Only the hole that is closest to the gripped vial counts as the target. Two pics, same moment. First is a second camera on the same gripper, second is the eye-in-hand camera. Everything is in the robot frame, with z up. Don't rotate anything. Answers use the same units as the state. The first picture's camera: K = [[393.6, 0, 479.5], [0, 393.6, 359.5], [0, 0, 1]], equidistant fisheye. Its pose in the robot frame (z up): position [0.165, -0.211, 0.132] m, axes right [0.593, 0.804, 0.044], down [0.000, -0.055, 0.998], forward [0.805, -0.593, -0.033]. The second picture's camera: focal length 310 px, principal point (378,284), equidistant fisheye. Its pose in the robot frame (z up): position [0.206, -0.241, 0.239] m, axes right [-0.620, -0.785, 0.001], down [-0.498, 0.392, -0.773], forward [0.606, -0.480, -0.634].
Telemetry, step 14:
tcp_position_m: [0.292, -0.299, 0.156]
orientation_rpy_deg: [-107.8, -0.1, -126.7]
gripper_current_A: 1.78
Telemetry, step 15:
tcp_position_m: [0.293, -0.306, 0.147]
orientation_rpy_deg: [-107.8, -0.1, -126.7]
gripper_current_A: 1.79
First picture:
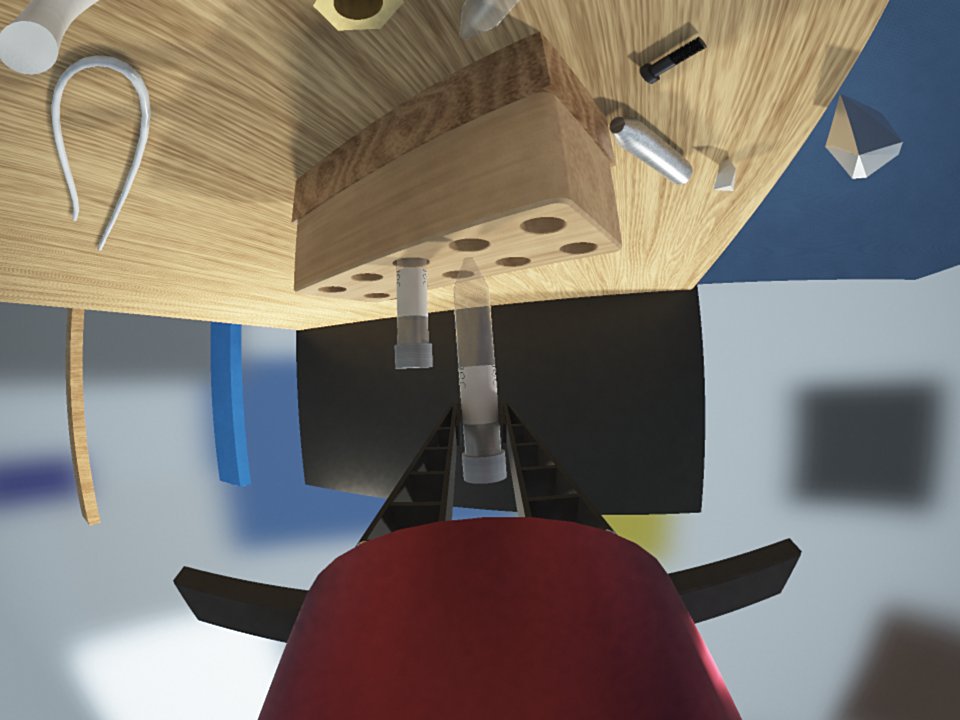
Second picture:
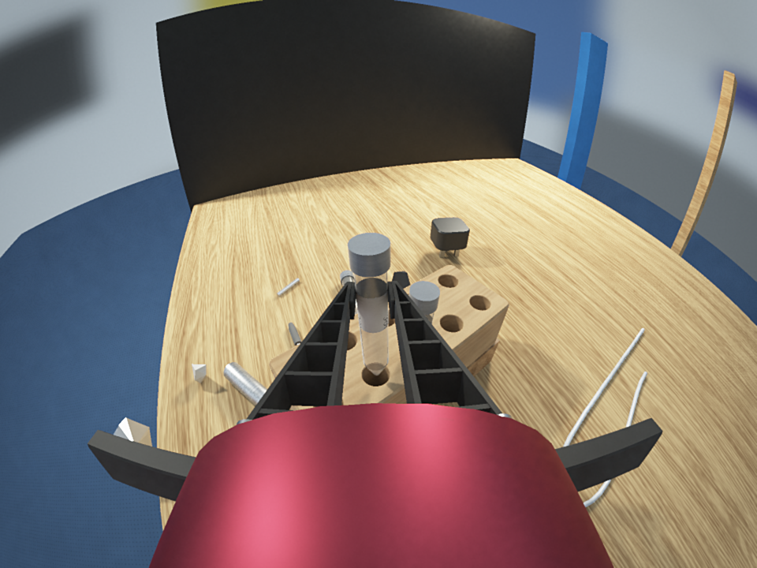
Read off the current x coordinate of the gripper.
0.293 m
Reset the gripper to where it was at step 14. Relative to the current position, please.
[-0.001, 0.007, 0.009]
